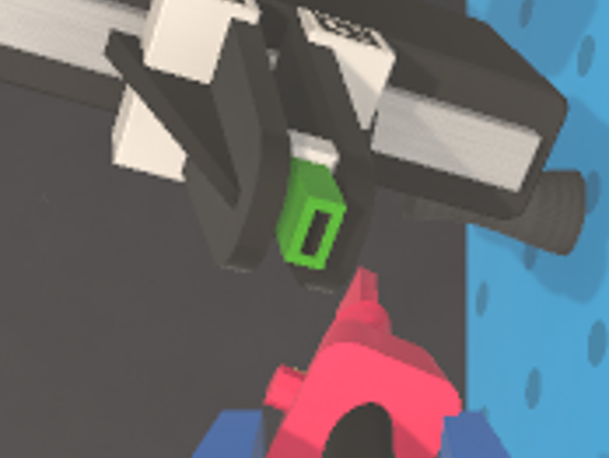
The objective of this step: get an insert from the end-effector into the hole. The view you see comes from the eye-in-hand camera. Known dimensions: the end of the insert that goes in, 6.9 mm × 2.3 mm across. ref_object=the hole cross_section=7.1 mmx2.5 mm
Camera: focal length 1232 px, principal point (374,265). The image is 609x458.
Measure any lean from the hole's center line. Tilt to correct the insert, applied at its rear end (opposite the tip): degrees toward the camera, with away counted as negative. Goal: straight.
-8°
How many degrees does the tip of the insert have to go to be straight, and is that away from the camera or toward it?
8°, toward the camera
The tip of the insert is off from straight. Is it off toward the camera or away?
away
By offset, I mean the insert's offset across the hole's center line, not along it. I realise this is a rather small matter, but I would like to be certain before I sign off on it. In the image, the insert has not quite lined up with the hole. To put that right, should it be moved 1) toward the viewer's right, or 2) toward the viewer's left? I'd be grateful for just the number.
2
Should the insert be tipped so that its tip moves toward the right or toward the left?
Its tip should move toward the left.
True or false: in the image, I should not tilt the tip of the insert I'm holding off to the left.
False
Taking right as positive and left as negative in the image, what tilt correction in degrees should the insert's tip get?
-9°
